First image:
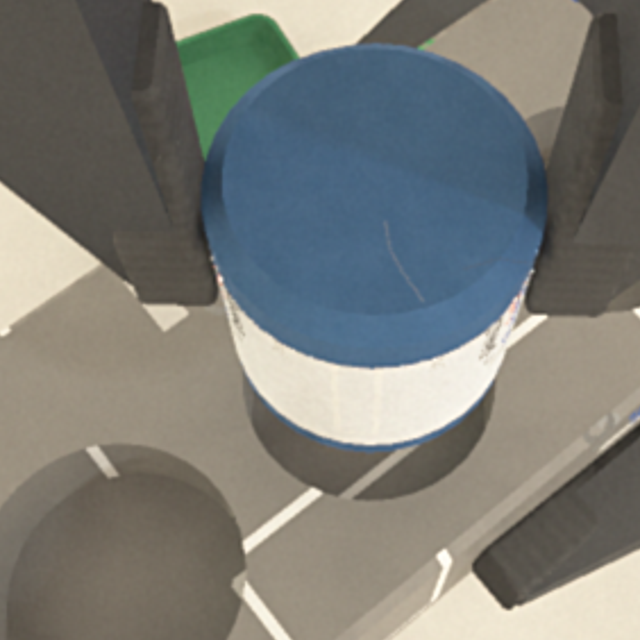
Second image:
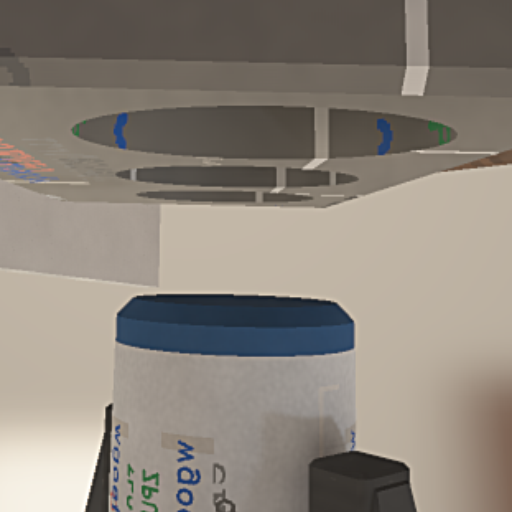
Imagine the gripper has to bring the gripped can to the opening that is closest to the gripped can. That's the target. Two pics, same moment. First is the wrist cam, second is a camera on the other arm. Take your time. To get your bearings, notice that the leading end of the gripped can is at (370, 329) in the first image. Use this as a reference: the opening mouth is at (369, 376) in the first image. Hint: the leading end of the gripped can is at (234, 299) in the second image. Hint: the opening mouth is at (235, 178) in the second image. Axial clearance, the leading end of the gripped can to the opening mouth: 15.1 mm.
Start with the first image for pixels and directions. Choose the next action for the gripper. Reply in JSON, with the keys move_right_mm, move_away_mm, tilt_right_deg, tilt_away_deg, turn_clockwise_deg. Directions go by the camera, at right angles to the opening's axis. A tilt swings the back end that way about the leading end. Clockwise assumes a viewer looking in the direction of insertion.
{"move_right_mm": 0.0, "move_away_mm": 0.0, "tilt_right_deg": 0, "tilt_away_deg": 0, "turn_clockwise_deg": 0}
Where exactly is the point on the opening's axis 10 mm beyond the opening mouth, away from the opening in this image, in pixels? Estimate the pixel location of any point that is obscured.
(370, 346)
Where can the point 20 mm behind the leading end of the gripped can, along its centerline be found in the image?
(372, 247)
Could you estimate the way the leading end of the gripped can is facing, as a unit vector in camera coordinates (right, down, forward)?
[-0.01, 0.38, 0.92]
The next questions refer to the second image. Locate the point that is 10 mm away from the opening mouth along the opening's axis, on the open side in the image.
(234, 257)
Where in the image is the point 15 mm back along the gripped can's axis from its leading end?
(232, 427)
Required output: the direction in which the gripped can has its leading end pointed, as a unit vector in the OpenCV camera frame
[0.02, -0.98, 0.19]
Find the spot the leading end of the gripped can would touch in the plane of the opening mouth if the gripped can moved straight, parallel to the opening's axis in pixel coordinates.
(235, 178)
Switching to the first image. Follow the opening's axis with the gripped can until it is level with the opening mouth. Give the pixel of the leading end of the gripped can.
(369, 376)
